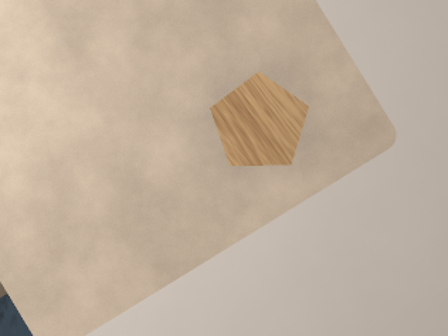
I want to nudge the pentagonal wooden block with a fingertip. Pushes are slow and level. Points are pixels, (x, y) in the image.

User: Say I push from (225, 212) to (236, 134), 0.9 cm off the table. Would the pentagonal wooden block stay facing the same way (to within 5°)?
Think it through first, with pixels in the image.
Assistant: In the image, it goes mostly up.
The center of mass is at (259, 124).
The push's line passes left of the center of mass.
Pushing up, left of the center of mass, turns it clockwise.
Answer: No
